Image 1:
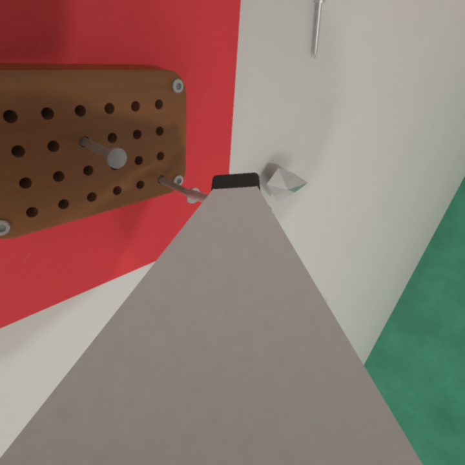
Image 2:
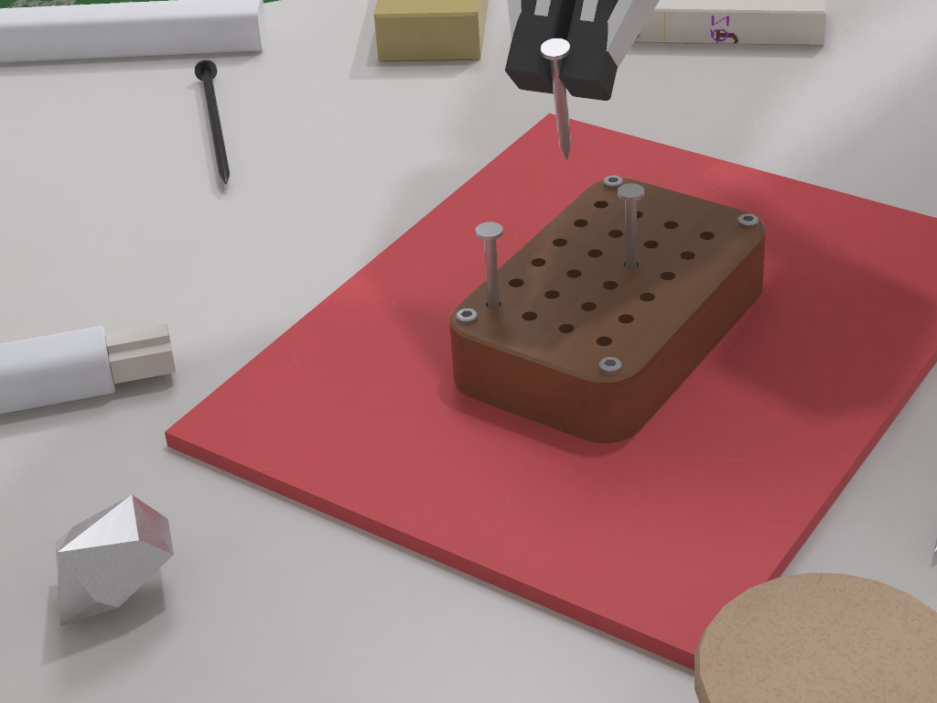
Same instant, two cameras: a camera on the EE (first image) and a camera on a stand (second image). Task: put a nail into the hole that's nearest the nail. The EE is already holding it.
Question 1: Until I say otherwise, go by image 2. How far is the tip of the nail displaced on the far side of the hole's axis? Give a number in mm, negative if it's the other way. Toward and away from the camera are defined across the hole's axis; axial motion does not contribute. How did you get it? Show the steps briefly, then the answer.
Image 2: tip at (566, 159), hole at (573, 273)
Image 1: tip at (179, 190), hole at (114, 165)
Let g be the gap along the axis, d the offset away from image 2's camera, and s the offset to the right in image 2
s ≈ -1.0 mm
In image 2 it looks 25.6 mm out along the axis: 0.83 g + 0.56 d = 25.6
In image 1 it looks -2.4 mm across the axis (down is positive): 0.93 d - 0.37 s = -2.4
Solving: g = 32.9 mm, d = -3.0 mm
Final answer: -3.0
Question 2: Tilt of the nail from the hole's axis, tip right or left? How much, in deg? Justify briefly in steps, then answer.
Tip at (566, 159)
30 mm back along its center line: (555, 50)
If it were straight, that would be at (563, 37)
The difference has a component of 8.3 px left
At about 4.72 px/mm, that's 8.3 / 4.72 = 1.8 mm
Its back end leans asin(1.8 / 30) = 3° that way, so its tip points right
Final answer: right, 3°
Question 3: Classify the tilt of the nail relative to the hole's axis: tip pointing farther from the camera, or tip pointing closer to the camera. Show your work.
Tip at (566, 159)
30 mm back along its center line: (555, 50)
If it were straight, that would be at (563, 37)
The difference has a component of 11.0 px closer to the camera
At about 2.17 px/mm, that's 11.0 / 2.17 = 5.1 mm
Its back end leans asin(5.1 / 30) = 10° that way, so its tip points farther from the camera
Final answer: farther
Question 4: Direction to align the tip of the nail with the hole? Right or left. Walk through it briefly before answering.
Tip at (566, 159), hole at (573, 273)
Gap along the axis ≈ 33.0 mm
Pushed straight in, it lands at (570, 281)
Its miss has a component of 4.1 px left
Scale that way ≈ 4.26 px/mm
Offset = 4.1 / 4.26 = 1.0 mm
Final answer: right
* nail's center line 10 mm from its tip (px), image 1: (204, 198)
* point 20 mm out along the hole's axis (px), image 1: (146, 182)
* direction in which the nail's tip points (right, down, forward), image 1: [-0.83, -0.28, 0.47]
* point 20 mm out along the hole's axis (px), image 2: (572, 201)
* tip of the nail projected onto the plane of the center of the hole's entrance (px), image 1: (122, 161)
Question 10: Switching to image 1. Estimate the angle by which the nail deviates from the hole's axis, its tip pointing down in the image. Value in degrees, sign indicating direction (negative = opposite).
+8
